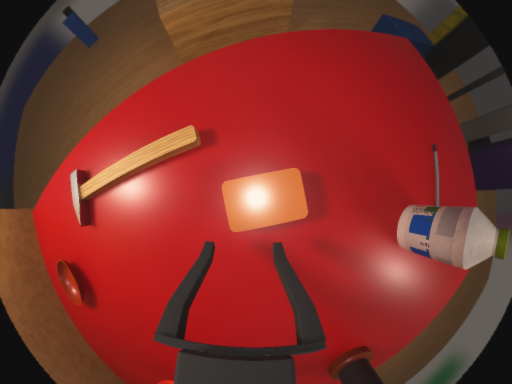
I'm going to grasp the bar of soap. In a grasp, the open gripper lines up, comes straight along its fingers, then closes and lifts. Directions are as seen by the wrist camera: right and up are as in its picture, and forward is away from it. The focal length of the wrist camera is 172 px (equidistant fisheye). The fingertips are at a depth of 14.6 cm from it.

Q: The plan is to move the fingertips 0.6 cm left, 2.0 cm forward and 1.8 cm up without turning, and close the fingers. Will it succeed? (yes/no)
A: no
